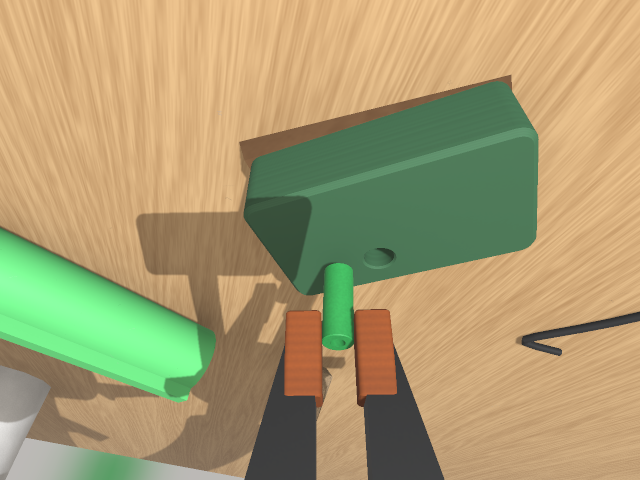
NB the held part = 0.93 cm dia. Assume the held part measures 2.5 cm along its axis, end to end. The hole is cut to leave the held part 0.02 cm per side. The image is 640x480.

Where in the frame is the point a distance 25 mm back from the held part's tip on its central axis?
[337, 342]
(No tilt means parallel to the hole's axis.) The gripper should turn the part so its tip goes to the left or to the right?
So the tip goes to the left.
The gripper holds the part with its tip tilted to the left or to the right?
The tip is tilted to the right.
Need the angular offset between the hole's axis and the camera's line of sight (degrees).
52°
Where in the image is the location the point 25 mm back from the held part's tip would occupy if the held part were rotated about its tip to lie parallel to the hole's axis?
[341, 342]
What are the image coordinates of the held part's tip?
[338, 272]
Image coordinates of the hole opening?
[379, 258]
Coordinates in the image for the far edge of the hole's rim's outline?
[379, 267]
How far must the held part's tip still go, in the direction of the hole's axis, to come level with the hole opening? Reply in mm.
3.8 mm
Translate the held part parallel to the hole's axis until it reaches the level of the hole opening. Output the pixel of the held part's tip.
[338, 262]
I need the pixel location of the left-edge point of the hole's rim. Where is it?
[364, 259]
